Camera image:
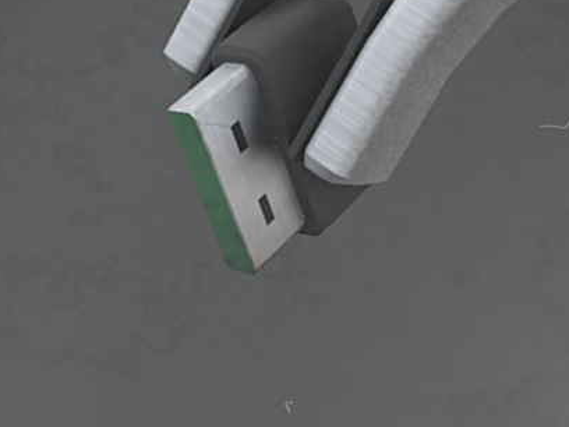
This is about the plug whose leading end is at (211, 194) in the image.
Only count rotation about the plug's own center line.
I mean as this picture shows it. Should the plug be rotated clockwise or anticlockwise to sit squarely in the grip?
clockwise
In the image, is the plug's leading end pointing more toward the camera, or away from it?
toward
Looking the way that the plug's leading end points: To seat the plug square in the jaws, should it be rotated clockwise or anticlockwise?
anticlockwise
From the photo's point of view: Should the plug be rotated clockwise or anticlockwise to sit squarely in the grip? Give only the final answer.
clockwise
